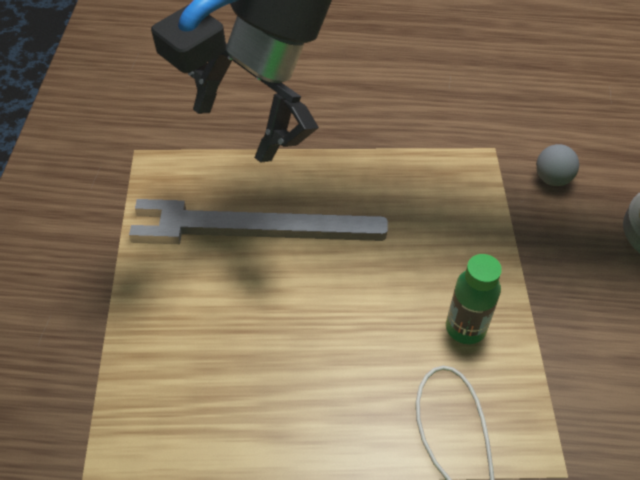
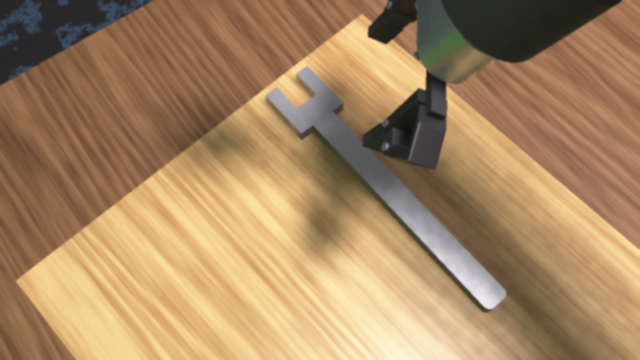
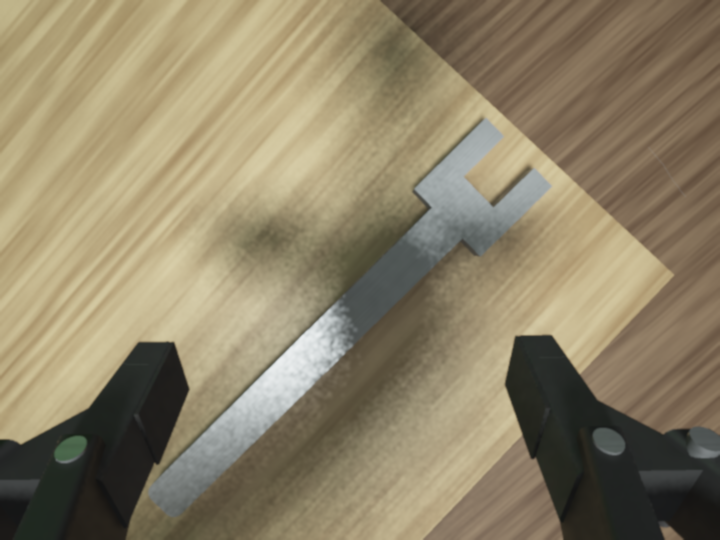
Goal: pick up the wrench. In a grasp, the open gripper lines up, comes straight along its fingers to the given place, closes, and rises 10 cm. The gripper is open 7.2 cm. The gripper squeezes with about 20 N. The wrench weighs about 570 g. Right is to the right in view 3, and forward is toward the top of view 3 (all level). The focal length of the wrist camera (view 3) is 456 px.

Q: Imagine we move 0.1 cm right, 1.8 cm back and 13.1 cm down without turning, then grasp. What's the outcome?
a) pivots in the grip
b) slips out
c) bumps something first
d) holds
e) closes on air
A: c
